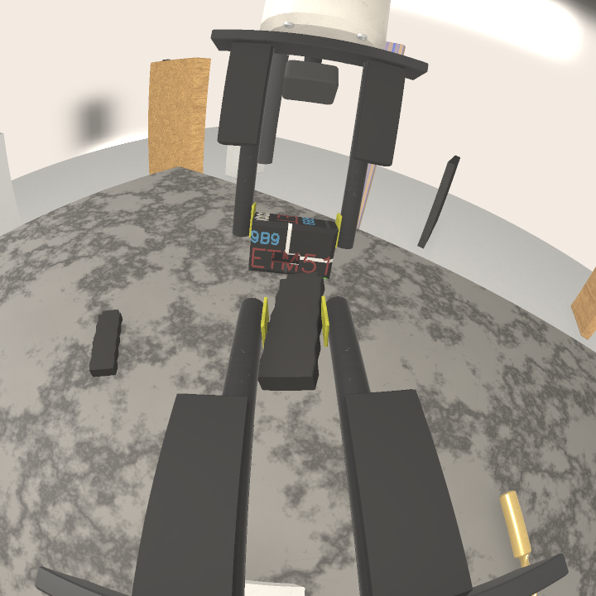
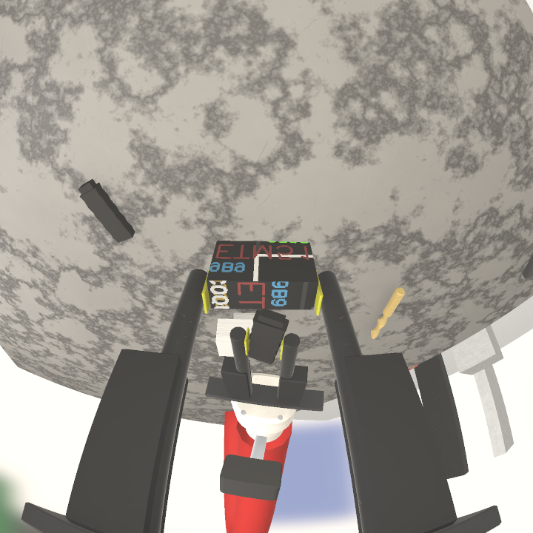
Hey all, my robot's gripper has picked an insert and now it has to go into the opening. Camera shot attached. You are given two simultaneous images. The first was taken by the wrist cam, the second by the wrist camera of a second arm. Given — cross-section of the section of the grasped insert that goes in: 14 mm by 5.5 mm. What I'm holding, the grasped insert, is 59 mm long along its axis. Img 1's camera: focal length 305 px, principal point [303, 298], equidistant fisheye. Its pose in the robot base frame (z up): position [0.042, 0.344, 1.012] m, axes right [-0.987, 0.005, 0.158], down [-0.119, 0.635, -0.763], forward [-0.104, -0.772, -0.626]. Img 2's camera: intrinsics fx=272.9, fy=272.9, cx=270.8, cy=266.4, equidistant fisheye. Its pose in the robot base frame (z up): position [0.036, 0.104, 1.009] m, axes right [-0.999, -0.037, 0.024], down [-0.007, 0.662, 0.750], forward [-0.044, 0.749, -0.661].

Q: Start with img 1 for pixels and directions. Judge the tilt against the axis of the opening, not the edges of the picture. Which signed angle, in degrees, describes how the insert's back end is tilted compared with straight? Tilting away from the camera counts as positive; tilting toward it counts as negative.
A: +9.4°
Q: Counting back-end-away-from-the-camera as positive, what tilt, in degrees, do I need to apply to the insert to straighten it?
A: -9.4 degrees
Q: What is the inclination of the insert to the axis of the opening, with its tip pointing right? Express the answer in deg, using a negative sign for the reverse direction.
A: 7.3
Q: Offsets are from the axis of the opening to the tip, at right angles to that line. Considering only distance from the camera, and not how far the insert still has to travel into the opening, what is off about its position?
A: It is too far from the camera
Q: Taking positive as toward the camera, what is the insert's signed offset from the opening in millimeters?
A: -1.1 mm
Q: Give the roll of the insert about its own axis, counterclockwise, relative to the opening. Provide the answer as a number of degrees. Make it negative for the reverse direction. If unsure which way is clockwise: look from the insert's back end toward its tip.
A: 16.9
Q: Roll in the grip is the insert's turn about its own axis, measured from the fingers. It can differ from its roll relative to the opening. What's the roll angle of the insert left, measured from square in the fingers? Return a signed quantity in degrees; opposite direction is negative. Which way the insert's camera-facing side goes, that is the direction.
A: 9.5
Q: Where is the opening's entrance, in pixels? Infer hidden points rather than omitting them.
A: [286, 258]
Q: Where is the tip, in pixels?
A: [303, 277]
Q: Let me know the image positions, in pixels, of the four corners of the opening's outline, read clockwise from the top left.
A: [272, 251], [300, 254], [298, 264], [271, 261]
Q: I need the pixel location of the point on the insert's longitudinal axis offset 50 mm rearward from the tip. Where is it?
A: [289, 363]
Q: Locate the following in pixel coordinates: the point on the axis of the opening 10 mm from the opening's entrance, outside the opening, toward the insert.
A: [285, 265]
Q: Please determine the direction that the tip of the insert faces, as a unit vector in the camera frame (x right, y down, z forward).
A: [0.09, -0.62, 0.78]
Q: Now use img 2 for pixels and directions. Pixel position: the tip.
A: [272, 315]
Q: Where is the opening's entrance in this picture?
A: [256, 284]
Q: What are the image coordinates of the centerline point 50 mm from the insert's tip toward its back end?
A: [262, 351]
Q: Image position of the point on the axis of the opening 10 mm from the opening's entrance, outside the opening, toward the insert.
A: [256, 299]
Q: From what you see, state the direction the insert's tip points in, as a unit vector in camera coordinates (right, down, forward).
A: [0.14, -0.65, -0.74]
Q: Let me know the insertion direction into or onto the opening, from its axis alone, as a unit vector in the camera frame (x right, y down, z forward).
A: [0.03, -0.78, -0.62]
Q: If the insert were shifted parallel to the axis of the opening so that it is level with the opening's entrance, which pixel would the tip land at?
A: [274, 285]
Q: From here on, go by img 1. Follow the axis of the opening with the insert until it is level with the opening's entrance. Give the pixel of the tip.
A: [302, 259]
